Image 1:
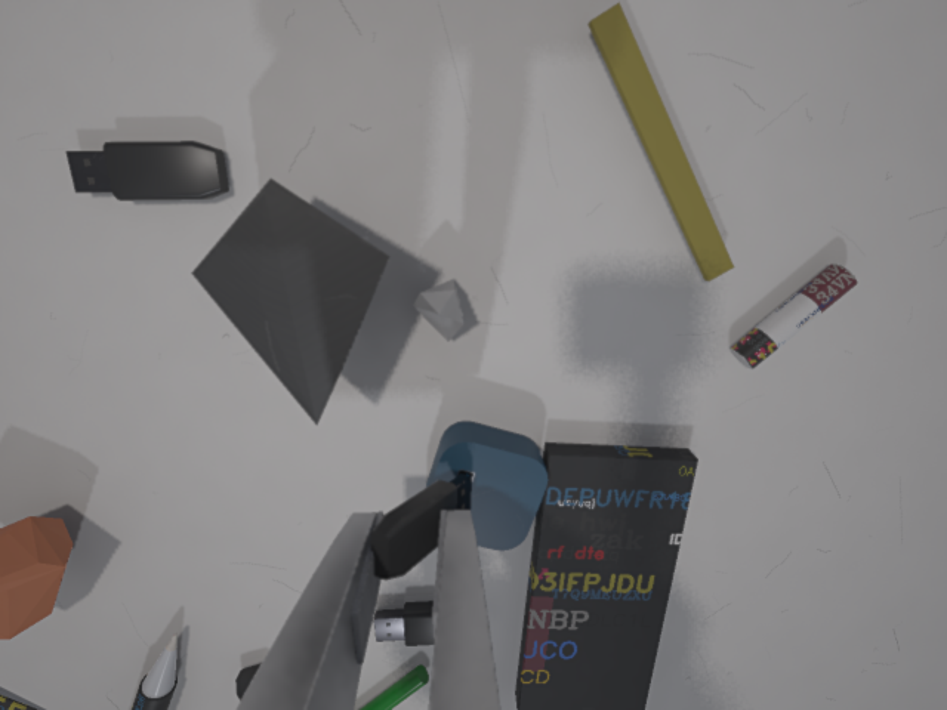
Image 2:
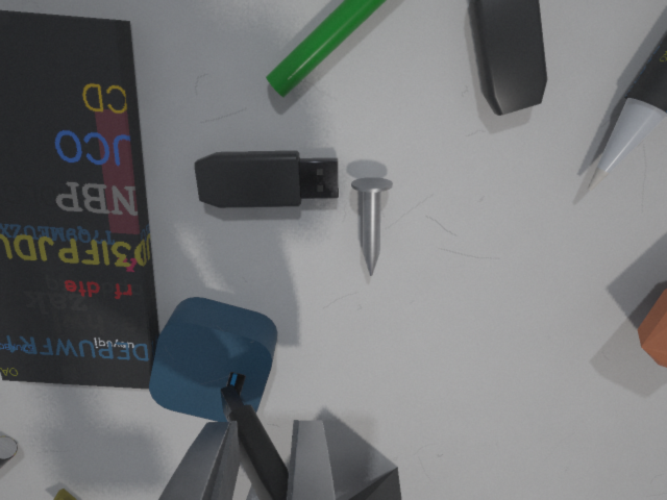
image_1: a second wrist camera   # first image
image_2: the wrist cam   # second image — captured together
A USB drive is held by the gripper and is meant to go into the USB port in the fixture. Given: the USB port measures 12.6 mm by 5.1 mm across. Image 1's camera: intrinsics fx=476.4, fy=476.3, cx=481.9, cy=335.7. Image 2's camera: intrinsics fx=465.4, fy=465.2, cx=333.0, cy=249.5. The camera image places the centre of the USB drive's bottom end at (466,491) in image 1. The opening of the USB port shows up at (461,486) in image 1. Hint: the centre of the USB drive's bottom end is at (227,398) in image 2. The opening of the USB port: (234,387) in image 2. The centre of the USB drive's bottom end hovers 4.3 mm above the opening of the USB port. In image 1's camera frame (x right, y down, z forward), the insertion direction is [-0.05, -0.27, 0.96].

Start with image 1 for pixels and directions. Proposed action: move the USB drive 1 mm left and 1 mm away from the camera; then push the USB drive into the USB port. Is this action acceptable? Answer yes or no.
No. Swing the USB drive's back end 32° right and 9° away from the camera, pivoting on its tip. Twist it 18° clockwise, as seen from its back end. Then make that move, and guide it straight in.
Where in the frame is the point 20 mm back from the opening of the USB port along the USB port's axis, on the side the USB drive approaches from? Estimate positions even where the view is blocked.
(462,524)
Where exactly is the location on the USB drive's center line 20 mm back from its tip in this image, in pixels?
(432,516)
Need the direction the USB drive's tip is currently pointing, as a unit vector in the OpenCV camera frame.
[0.49, -0.10, 0.87]
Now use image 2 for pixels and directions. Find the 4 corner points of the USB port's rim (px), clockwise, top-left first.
(230,371), (245,375), (237,402), (223,399)
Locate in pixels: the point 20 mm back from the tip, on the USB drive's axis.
(250,442)
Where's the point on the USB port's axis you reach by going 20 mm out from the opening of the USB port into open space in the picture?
(221,430)
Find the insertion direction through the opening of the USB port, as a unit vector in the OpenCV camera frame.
[0.00, -0.41, 0.91]
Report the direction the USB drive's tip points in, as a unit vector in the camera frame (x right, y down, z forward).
[-0.52, -0.47, 0.71]
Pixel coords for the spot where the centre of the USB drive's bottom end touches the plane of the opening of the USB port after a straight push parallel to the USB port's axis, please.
(230,389)
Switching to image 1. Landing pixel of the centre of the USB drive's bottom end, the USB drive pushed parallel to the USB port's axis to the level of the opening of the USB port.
(466,484)
